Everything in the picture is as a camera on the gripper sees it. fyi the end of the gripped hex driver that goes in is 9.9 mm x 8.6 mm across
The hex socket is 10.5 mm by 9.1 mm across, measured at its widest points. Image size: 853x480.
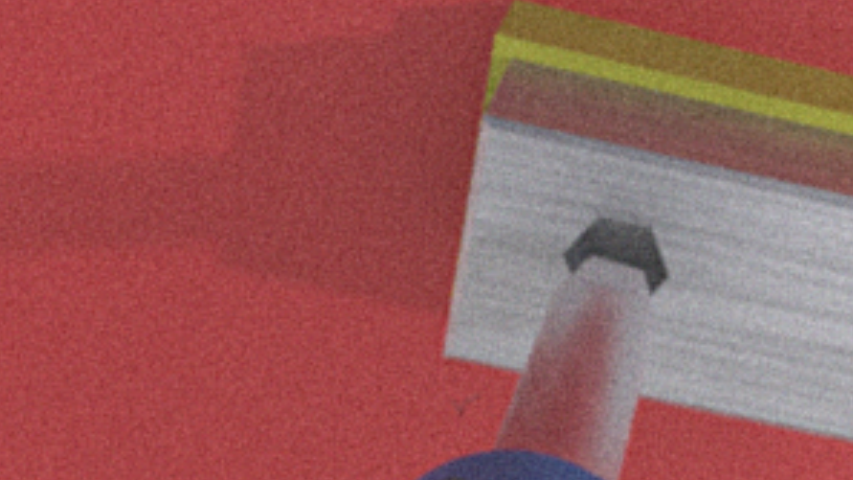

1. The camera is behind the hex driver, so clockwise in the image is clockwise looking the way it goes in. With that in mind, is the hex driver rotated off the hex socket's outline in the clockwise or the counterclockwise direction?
It's rotated off in the clockwise direction.
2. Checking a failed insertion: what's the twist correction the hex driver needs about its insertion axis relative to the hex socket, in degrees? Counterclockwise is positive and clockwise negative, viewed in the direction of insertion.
5°
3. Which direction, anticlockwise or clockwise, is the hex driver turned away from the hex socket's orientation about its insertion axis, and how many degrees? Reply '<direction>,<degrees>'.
clockwise,5
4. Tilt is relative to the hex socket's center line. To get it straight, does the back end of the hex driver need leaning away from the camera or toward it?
Away from the camera
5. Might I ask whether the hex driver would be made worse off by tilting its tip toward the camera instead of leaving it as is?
No
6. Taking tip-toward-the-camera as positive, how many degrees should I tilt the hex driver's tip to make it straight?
3 degrees
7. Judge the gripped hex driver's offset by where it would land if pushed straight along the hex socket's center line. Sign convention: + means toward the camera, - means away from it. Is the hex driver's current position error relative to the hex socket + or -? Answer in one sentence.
The error is -.
